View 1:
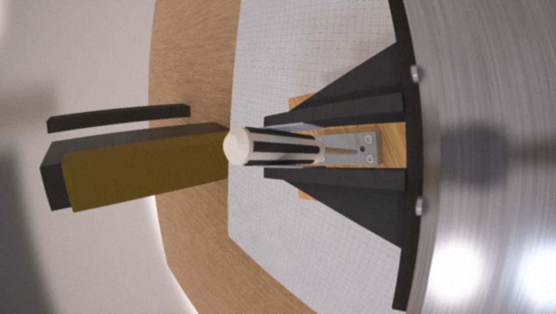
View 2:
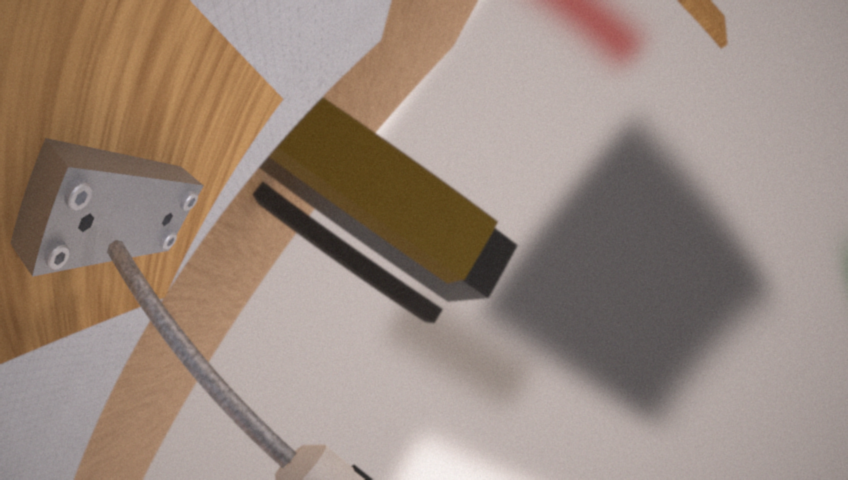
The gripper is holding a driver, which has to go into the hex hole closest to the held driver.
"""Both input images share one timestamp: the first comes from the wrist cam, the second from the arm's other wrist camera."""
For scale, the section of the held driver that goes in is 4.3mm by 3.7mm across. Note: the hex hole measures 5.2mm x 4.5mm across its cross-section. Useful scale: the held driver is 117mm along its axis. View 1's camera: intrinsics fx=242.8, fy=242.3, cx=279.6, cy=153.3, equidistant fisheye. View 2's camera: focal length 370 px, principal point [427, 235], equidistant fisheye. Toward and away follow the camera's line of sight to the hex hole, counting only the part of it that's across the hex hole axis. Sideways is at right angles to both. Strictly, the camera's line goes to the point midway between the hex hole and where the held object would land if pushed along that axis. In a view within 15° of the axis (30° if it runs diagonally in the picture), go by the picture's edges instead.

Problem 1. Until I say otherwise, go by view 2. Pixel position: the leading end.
[114, 245]

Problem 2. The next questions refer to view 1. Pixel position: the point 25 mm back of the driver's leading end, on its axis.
[341, 151]

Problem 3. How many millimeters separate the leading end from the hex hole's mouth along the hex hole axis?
10 mm

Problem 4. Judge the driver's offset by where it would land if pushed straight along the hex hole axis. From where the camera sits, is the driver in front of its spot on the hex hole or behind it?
behind

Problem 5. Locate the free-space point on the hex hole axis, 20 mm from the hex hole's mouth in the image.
[349, 152]

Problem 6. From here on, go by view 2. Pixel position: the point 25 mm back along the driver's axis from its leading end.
[175, 337]

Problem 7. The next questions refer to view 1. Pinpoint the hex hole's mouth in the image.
[362, 148]

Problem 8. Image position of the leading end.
[355, 152]

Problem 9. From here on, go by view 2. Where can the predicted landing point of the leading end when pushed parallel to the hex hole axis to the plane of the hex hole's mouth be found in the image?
[89, 218]

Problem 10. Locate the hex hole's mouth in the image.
[86, 222]

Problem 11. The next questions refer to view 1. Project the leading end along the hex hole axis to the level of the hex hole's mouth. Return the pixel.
[362, 150]

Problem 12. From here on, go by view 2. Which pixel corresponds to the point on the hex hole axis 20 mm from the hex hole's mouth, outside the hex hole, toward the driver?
[138, 277]

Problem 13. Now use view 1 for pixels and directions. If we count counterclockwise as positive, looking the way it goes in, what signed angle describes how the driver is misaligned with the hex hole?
20°

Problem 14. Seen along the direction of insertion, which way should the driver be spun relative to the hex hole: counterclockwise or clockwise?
It should be spun clockwise.

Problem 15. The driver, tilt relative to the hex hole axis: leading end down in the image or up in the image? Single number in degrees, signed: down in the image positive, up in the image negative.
7

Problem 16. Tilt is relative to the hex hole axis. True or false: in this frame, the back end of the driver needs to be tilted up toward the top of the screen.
False

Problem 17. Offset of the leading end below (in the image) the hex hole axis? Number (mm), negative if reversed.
1

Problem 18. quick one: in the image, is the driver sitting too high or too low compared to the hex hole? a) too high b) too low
b

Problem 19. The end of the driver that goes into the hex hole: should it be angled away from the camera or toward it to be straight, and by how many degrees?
Toward the camera, 10°

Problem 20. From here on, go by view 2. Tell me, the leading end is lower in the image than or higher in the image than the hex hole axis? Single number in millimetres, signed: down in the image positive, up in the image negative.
-1

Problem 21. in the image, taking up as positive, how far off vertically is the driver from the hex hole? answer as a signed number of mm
+1 mm

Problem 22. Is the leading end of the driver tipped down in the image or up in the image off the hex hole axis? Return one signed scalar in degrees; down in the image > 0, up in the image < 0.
-12

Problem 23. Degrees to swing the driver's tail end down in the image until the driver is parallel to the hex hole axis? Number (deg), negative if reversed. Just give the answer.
-12
